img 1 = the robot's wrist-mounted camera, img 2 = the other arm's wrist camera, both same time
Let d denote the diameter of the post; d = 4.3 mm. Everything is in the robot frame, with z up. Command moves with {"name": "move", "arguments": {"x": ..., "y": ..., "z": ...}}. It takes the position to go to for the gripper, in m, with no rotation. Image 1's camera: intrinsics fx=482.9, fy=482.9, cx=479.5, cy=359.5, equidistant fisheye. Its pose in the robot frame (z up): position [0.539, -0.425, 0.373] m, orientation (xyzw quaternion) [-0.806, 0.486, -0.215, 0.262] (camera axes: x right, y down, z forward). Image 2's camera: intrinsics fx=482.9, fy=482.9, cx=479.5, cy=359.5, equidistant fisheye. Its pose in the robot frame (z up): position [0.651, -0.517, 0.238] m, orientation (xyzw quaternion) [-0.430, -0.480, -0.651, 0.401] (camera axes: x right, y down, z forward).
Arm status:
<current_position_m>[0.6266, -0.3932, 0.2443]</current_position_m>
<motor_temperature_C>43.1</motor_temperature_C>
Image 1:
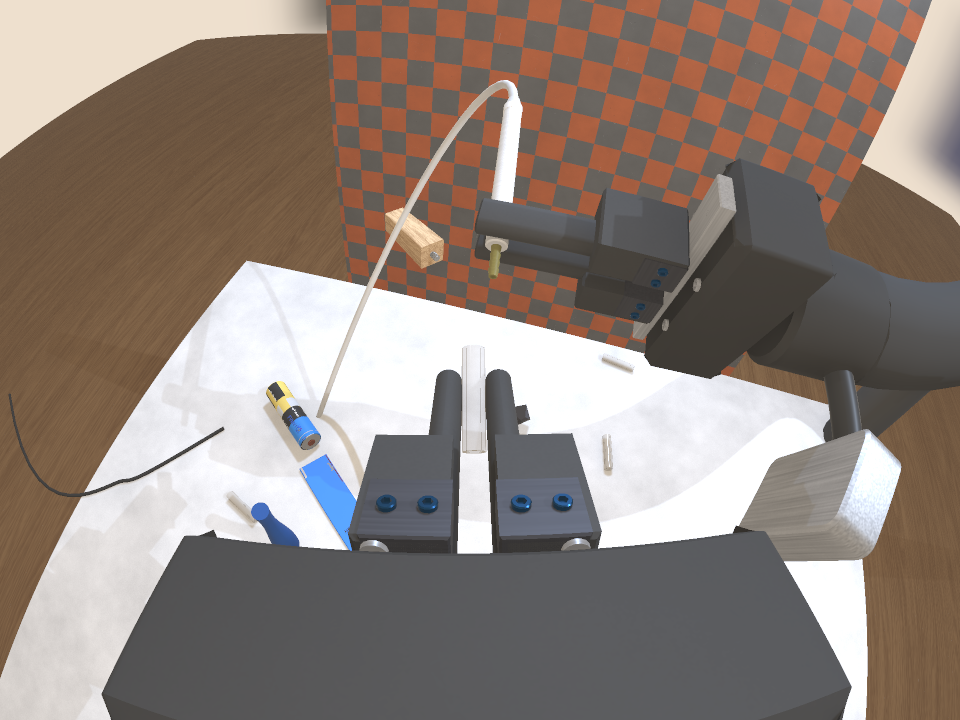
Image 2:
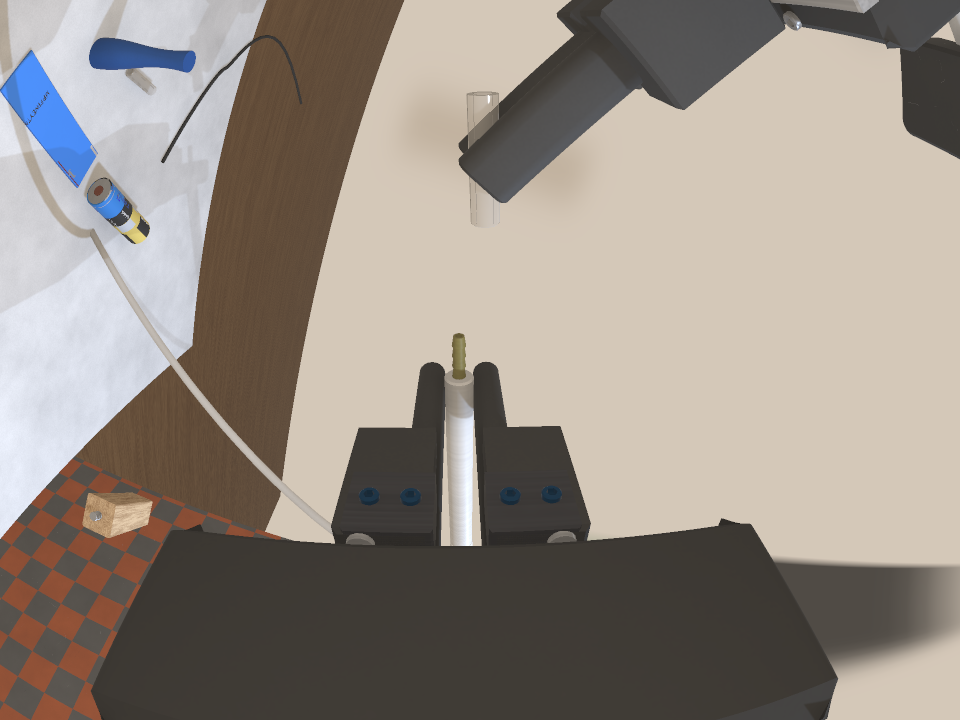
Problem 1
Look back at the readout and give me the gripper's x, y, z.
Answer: [0.6266, -0.3932, 0.2443]

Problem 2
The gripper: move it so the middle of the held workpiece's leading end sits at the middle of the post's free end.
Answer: {"name": "move", "arguments": {"x": 0.6593, "y": -0.3848, "z": 0.2480}}

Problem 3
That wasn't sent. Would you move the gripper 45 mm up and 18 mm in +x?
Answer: {"name": "move", "arguments": {"x": 0.6446, "y": -0.3932, "z": 0.2893}}
